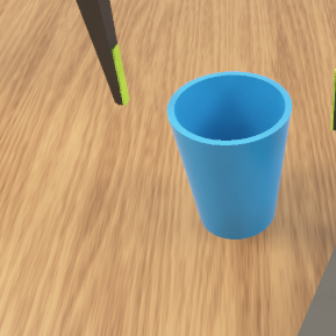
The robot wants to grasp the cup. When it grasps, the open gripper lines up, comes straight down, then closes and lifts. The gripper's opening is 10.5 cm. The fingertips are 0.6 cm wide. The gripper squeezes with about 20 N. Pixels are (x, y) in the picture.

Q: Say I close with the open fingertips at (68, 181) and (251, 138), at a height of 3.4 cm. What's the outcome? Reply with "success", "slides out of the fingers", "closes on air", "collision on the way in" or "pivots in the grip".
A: collision on the way in
